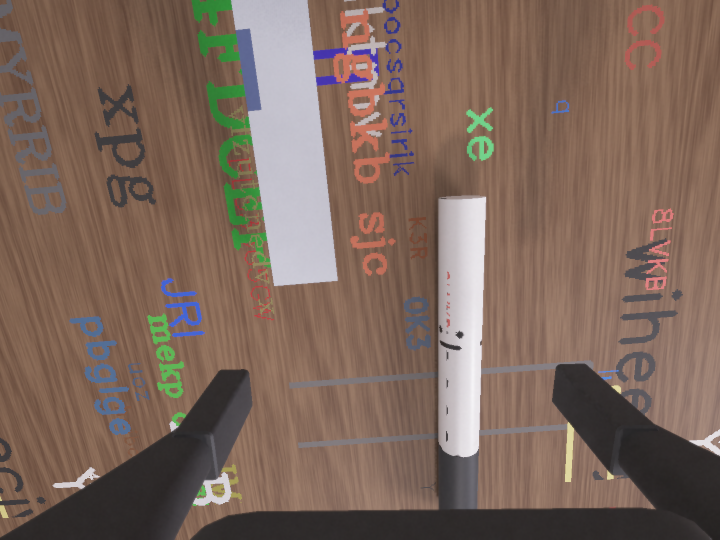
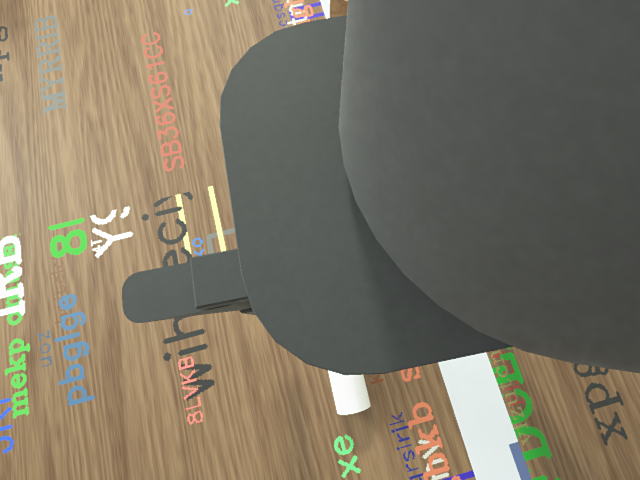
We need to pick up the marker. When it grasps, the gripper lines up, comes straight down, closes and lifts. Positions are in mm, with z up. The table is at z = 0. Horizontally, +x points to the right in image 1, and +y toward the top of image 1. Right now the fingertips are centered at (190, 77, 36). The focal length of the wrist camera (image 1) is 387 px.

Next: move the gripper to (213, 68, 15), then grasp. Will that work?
No
